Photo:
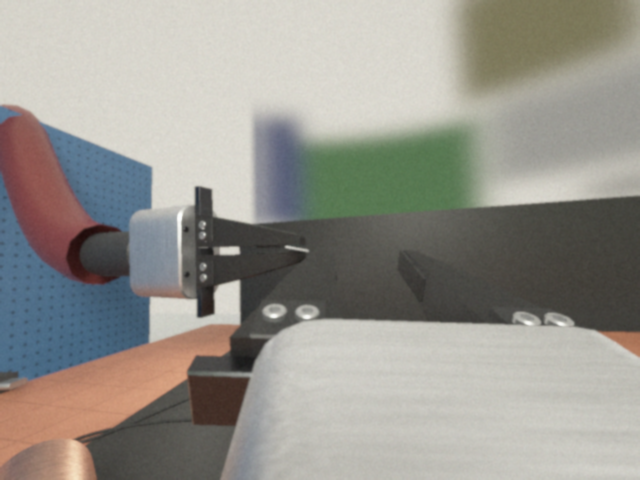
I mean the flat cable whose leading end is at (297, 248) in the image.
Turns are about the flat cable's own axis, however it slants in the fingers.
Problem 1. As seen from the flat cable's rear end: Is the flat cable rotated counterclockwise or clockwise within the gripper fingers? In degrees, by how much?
counterclockwise, 12°
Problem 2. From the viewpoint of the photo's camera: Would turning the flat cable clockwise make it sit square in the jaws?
no
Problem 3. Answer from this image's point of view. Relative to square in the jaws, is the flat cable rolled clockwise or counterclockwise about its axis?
clockwise
